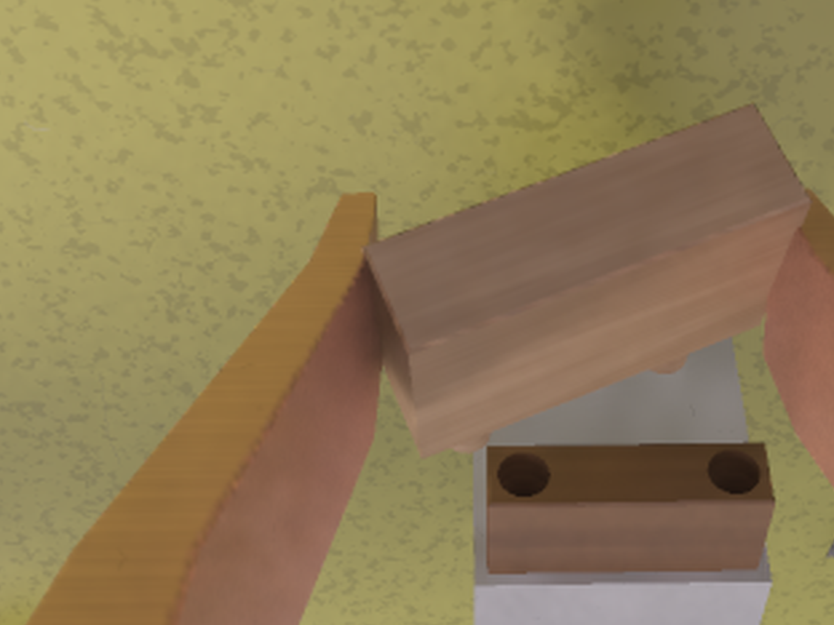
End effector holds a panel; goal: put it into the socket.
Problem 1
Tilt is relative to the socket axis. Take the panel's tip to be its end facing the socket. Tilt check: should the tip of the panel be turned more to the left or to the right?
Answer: right
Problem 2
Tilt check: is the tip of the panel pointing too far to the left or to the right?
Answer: left
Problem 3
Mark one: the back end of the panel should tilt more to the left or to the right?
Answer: left
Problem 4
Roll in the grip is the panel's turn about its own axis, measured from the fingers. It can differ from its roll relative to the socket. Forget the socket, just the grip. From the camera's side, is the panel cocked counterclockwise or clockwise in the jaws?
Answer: counterclockwise
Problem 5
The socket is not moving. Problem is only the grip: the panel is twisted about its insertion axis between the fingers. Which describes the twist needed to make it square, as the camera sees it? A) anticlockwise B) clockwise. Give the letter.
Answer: B
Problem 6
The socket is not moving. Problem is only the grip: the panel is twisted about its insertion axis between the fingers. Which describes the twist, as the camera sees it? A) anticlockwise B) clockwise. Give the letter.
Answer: A
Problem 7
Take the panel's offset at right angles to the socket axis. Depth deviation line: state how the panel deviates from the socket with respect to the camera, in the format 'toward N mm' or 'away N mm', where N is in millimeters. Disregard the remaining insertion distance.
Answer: away 4.5 mm
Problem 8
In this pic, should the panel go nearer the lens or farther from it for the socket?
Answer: Nearer
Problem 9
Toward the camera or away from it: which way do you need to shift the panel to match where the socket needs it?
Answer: Toward
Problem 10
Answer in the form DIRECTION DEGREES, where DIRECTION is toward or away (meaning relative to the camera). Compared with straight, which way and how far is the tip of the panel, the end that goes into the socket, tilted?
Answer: away 16
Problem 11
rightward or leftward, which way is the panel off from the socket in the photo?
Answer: leftward
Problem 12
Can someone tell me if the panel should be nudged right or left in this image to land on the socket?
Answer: It should be nudged right.
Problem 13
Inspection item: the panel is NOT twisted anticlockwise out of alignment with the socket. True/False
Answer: False
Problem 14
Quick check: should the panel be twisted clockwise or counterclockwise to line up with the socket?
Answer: clockwise
